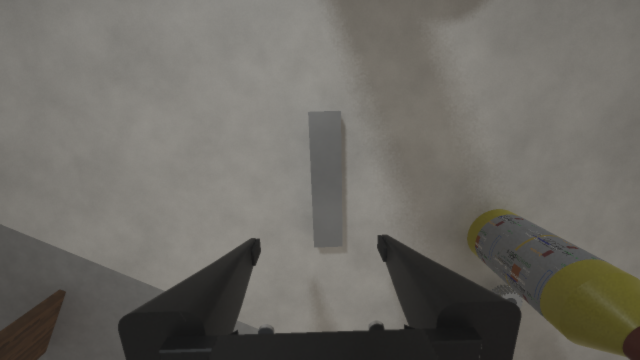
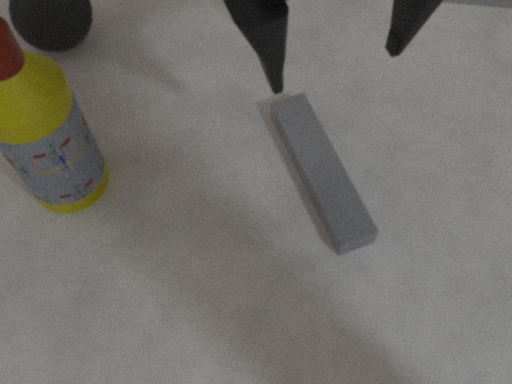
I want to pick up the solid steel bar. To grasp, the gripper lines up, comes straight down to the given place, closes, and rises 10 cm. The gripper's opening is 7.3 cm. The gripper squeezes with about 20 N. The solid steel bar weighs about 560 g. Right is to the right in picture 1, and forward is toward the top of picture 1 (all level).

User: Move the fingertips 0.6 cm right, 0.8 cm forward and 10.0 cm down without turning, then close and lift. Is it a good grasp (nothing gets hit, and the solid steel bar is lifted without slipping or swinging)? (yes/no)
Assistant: yes

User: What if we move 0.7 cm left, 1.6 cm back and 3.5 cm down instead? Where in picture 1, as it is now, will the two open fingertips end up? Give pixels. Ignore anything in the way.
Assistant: (262, 241) and (357, 238)

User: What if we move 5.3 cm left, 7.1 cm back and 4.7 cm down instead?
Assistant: (214, 292) and (299, 290)

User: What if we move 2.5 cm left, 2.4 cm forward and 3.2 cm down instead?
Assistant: (232, 193) and (334, 190)

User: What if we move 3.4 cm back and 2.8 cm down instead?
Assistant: (270, 266) and (366, 263)

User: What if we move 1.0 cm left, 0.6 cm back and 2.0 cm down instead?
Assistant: (252, 238) and (356, 236)

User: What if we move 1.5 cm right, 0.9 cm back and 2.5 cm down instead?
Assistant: (288, 238) and (388, 235)

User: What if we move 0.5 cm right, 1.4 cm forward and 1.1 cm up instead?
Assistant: (263, 231) and (390, 228)
